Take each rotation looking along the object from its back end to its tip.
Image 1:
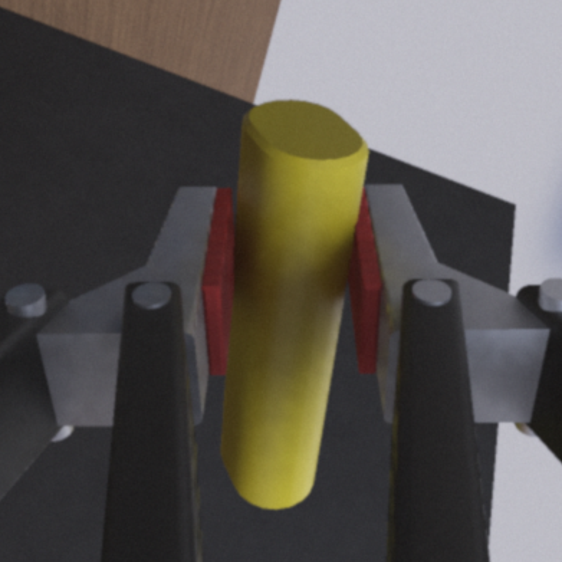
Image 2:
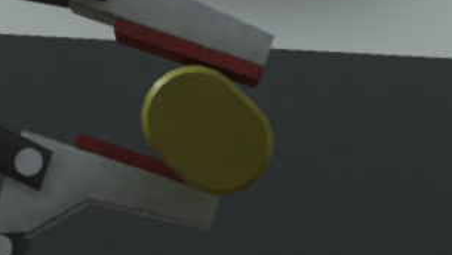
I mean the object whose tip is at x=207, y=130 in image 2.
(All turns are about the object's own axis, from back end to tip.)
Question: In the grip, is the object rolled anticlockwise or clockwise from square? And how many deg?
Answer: Anticlockwise, 24 degrees

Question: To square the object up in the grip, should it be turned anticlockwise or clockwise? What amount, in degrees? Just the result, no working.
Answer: Clockwise, 24 degrees
